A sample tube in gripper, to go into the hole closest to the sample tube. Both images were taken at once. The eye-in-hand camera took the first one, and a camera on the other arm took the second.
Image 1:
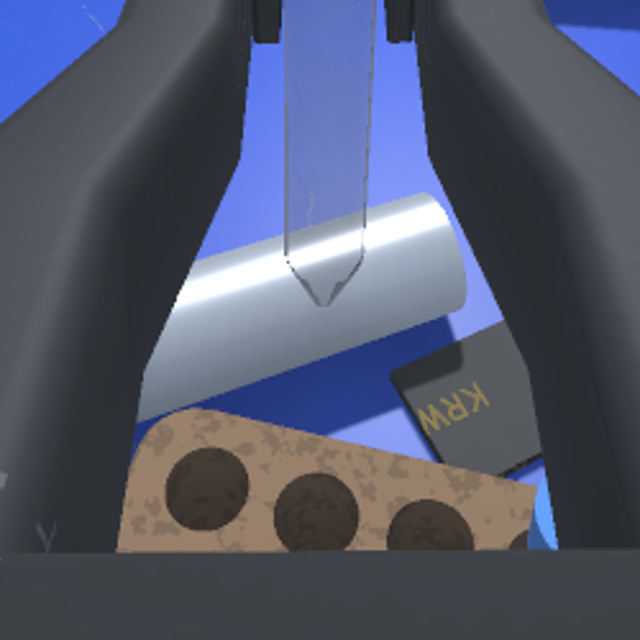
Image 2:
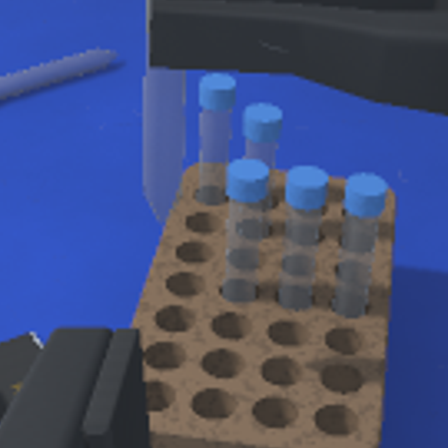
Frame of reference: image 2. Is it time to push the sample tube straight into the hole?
Yes. It's lined up and straight, so slide it straight in.
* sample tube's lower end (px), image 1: (323, 299)
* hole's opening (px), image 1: (316, 515)
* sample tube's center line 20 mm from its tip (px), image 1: (326, 162)
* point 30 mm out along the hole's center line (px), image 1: (318, 362)
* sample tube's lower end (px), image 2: (162, 221)
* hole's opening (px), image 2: (164, 355)
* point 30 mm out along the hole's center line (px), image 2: (165, 256)
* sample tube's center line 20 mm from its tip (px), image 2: (164, 144)
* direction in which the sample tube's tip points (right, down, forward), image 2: [-0.10, 0.73, 0.67]
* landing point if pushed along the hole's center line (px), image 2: (161, 354)
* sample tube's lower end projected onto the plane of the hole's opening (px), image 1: (319, 508)
